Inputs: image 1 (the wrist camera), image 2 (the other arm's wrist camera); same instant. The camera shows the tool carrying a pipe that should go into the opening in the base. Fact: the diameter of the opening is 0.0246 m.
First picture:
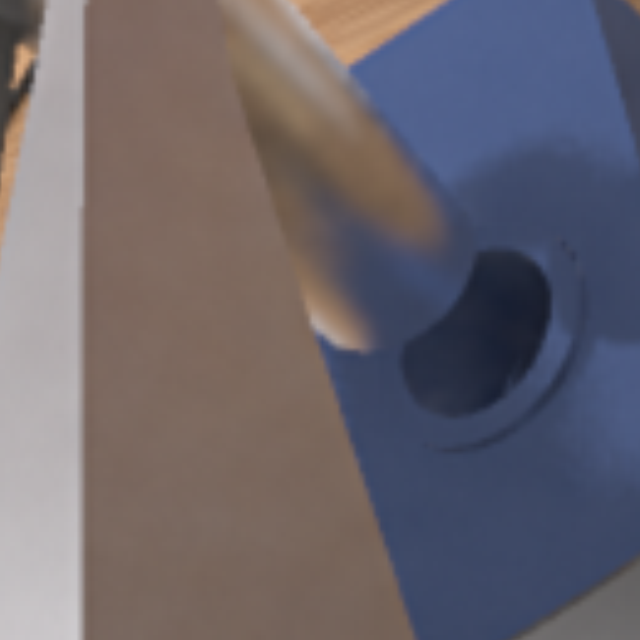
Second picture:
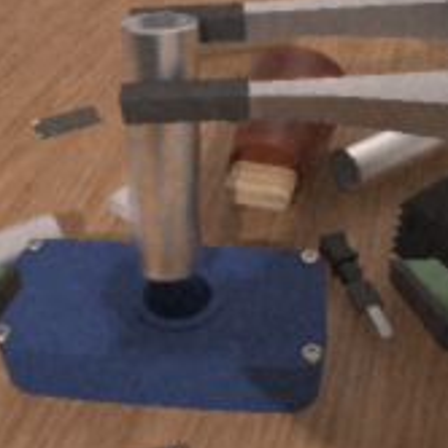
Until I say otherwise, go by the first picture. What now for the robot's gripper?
Swing the pipe's back end 9° down in the image and 7° away from the camera, pivoting on its tip. Move the pipe 1.2 mm down in the image and 2.1 mm towards the camera. Then slide it straight in.
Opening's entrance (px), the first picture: [474, 331]
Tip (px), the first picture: [390, 268]
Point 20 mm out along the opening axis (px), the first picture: [378, 271]
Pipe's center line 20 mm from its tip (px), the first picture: [310, 183]
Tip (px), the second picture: [168, 260]
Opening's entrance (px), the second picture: [177, 294]
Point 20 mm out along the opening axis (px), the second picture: [174, 253]
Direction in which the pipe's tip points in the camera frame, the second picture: [0.01, 0.91, 0.42]
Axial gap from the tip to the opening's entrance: 16.9 mm
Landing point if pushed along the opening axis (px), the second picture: [170, 294]
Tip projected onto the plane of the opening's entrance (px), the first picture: [470, 318]
